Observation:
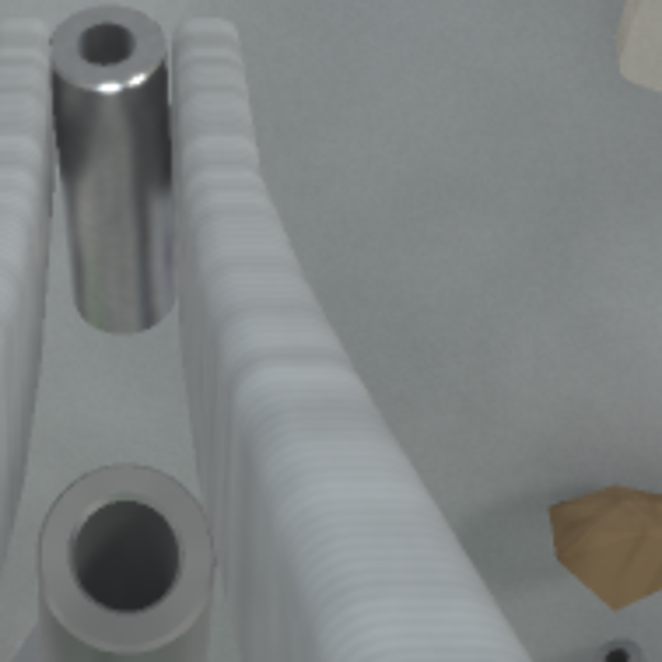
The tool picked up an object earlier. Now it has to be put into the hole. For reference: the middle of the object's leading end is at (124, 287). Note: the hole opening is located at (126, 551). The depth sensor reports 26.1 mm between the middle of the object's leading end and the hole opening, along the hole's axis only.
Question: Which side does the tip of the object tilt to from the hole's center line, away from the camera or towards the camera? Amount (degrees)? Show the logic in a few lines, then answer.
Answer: Tip at (124, 287)
20 mm back along its center line: (108, 68)
If it were straight, that would be at (127, 94)
The difference has a component of 27.6 px away from the camera
At about 13.57 px/mm, that's 27.6 / 13.57 = 2.0 mm
Its rear end leans asin(2.0 / 20) = 6° that way, so its tip points towards the camera
Final answer: towards, 6°
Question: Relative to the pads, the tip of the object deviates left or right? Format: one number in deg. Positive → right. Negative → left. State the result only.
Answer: +3
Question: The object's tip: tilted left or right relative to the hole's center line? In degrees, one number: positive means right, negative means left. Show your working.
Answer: Tip at (124, 287)
20 mm back along its center line: (108, 68)
If it were straight, that would be at (127, 94)
The difference has a component of 19.7 px left
At about 16.84 px/mm, that's 19.7 / 16.84 = 1.2 mm
Its rear end leans asin(1.2 / 20) = 3° that way, so its tip points right
Final answer: +3
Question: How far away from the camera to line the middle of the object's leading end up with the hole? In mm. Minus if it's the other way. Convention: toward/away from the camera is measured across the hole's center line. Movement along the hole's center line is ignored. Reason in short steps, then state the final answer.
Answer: Tip at (124, 287), hole at (126, 551)
Gap along the axis ≈ 26.1 mm
Pushed straight in, it lands at (122, 482)
Its miss has a component of 69.4 px away from the camera
Scale that way ≈ 13.69 px/mm
Offset = 69.4 / 13.69 = 5.1 mm
Final answer: -5.1
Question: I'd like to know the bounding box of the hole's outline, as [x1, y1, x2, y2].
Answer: [73, 497, 179, 608]
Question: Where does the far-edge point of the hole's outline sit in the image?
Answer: (127, 498)
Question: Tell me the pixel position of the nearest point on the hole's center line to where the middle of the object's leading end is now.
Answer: (129, 360)
